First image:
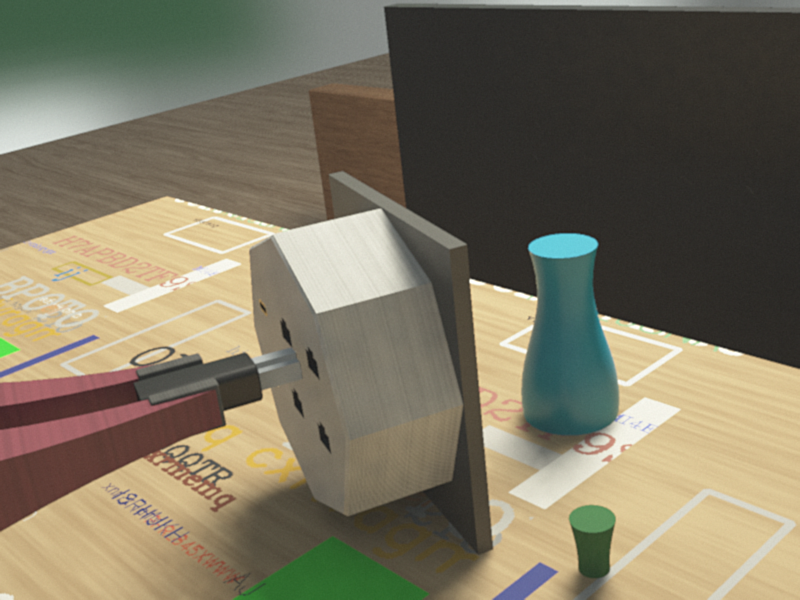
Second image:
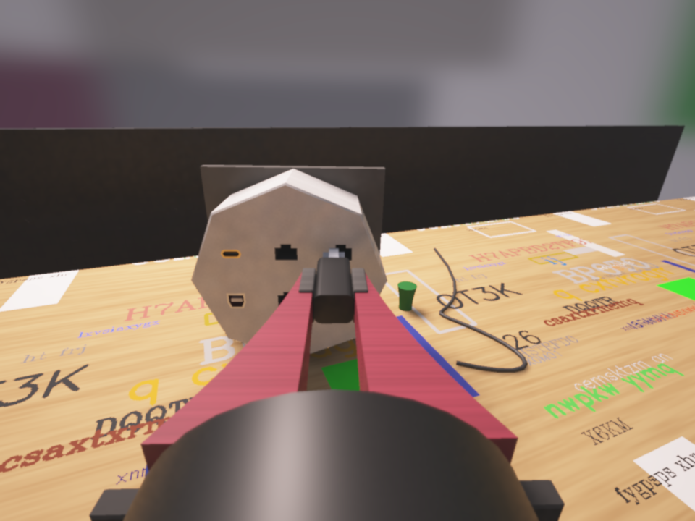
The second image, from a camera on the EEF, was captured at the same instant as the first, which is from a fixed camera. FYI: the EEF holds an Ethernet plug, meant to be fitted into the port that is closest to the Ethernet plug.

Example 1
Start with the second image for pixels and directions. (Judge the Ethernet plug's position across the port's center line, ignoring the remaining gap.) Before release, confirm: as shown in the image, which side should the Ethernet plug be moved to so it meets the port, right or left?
Right
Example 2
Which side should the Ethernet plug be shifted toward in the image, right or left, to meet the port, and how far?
Right, 3.9 mm
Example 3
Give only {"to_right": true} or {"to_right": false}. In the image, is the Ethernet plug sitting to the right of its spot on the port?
{"to_right": false}
